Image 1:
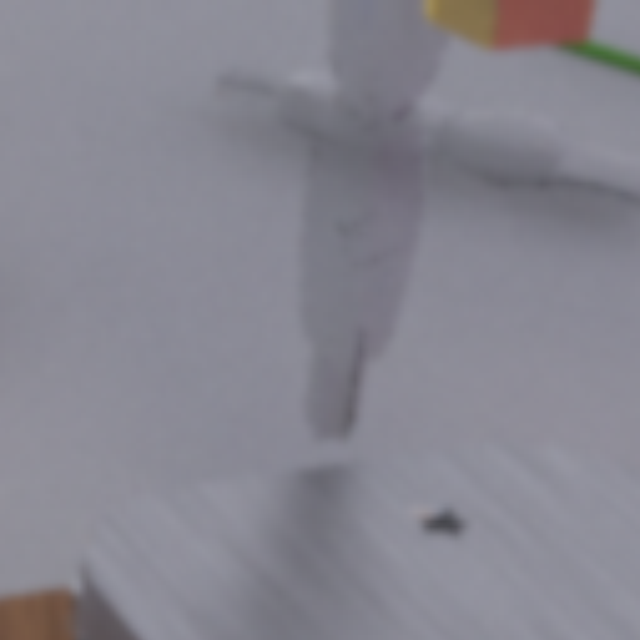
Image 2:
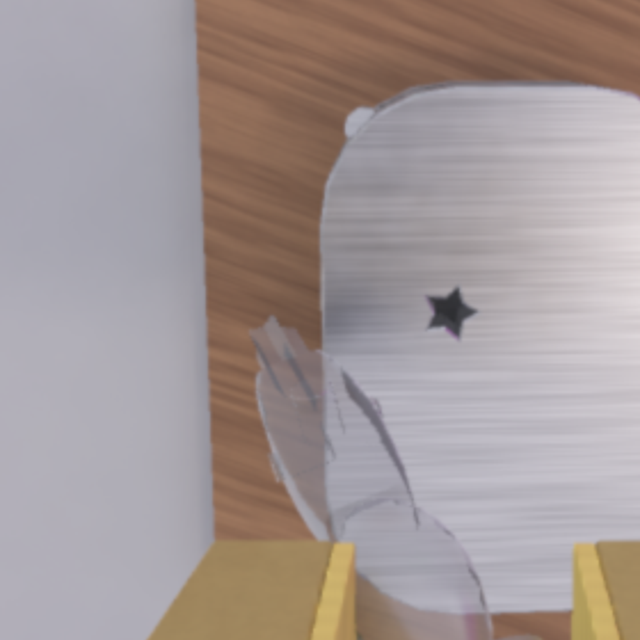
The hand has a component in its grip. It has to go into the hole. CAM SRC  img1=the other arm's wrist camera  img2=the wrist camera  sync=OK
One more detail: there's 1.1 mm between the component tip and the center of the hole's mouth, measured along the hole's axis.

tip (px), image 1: (330, 427)
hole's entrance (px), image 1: (443, 521)
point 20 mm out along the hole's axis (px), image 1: (477, 337)
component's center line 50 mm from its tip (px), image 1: (388, 34)
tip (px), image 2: (271, 336)
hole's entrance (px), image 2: (450, 313)
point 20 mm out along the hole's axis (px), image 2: (461, 357)
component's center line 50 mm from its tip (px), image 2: (402, 577)
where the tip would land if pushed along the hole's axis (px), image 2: (271, 334)
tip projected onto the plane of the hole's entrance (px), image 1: (329, 436)

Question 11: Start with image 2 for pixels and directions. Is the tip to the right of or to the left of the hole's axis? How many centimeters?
left, 2.2 cm

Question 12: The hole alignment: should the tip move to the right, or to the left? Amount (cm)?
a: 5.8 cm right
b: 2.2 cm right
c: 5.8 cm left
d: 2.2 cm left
b

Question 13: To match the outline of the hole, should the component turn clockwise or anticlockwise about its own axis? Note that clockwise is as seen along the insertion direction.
clockwise

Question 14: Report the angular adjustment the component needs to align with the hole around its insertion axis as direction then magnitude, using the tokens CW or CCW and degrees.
CW 13.9

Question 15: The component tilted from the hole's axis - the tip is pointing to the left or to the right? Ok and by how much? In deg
left, 17.4 degrees

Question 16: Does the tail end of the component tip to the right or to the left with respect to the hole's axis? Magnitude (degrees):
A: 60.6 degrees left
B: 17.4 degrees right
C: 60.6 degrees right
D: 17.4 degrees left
B

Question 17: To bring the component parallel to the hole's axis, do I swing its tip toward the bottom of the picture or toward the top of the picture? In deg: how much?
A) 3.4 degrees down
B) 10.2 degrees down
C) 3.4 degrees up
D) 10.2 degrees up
B

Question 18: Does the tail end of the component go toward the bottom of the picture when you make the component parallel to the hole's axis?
no

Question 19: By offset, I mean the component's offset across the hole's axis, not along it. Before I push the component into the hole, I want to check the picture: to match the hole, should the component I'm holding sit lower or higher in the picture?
higher

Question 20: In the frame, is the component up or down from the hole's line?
It's down from the line in the frame.

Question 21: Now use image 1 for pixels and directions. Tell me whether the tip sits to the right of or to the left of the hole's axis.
left

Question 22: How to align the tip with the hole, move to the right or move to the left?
right
